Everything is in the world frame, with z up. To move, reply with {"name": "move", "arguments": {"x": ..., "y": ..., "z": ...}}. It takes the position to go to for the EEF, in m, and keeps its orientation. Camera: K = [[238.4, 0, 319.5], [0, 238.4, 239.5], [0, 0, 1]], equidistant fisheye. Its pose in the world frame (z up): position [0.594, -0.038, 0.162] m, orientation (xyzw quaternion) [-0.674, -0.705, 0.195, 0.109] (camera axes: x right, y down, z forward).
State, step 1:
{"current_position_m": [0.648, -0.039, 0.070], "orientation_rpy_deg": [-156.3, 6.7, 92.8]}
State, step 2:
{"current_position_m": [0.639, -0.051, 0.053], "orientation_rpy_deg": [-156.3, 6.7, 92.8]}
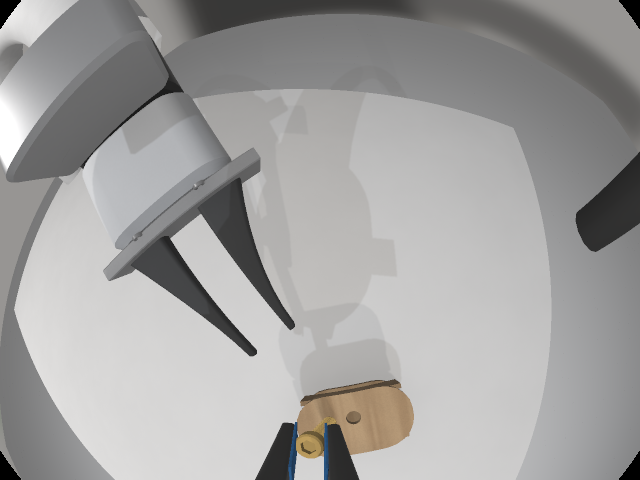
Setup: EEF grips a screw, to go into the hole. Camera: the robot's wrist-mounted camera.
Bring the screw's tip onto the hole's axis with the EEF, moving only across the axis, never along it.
{"name": "move", "arguments": {"x": 0.636, "y": -0.038, "z": 0.053}}

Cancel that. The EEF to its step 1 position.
{"name": "move", "arguments": {"x": 0.648, "y": -0.039, "z": 0.070}}

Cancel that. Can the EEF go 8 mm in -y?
{"name": "move", "arguments": {"x": 0.639, "y": -0.059, "z": 0.053}}
